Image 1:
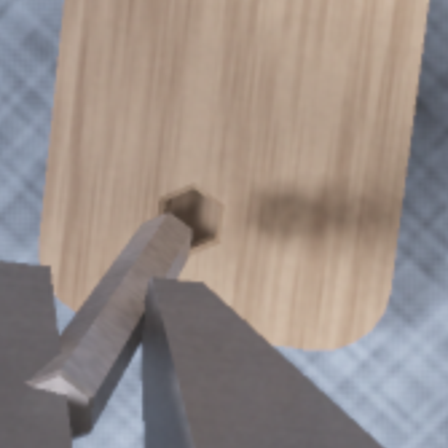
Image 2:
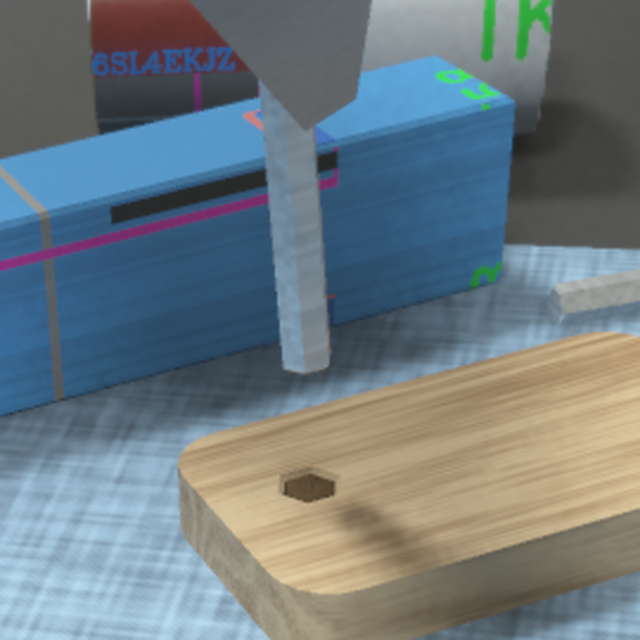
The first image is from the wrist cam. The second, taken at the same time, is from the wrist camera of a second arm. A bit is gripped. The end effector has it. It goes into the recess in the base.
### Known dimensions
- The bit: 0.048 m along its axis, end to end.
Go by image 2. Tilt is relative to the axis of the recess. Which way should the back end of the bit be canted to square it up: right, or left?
It should be canted right.
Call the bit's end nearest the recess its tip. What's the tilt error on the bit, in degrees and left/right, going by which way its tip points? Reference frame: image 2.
5° right
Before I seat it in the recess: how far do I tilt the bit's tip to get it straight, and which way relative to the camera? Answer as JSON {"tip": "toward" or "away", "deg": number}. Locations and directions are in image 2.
{"tip": "toward", "deg": 2}
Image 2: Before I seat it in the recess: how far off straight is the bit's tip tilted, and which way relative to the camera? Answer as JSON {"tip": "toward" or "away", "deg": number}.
{"tip": "away", "deg": 2}
